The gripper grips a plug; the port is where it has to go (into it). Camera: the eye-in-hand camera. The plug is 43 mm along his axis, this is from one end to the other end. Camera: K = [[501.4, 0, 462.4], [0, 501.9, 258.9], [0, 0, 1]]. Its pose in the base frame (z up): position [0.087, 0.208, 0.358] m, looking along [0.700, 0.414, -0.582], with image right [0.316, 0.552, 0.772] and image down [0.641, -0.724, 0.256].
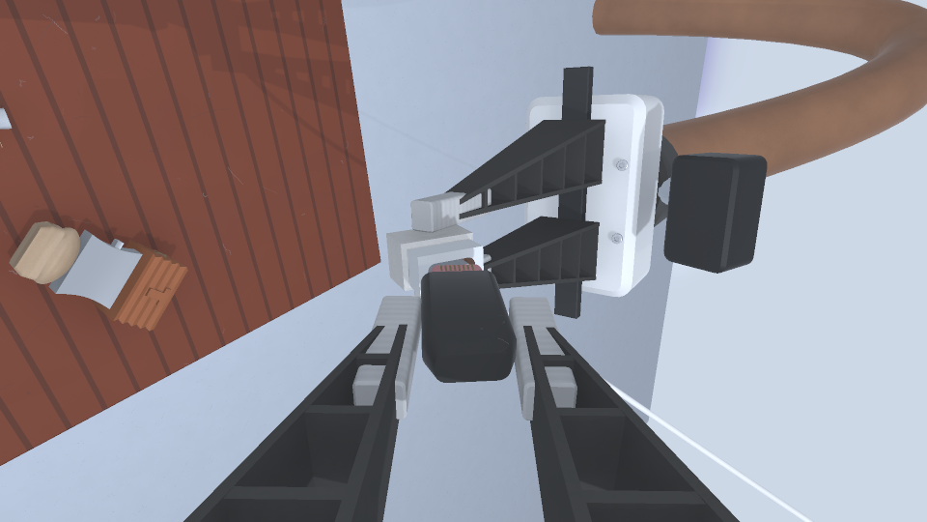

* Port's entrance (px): (452, 270)
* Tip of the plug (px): (456, 273)
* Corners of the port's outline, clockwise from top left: (427, 264), (474, 256), (475, 275), (428, 285)
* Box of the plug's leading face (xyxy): [430, 263, 481, 283]
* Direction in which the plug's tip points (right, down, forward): [-0.08, -0.39, 0.92]
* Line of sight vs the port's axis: 30 degrees
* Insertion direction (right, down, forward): [-0.42, -0.27, 0.87]
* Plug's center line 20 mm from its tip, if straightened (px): (492, 298)
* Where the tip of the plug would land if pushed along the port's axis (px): (452, 270)

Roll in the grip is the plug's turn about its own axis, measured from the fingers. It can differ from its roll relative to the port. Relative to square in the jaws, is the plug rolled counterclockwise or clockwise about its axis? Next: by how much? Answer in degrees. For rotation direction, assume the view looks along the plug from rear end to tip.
0 degrees

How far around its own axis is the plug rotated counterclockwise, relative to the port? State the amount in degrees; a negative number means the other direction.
-1

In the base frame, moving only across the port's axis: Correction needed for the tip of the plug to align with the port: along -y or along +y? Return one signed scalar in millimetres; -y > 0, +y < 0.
0.0

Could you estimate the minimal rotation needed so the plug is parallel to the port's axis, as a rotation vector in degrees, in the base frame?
[-19, 7, -4]

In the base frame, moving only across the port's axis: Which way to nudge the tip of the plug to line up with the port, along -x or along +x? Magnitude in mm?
0.0 mm

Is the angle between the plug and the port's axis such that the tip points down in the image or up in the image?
Up

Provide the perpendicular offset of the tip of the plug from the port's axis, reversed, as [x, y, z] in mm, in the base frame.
[0.0, 0.0, 0.0]
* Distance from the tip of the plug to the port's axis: 0.0 mm
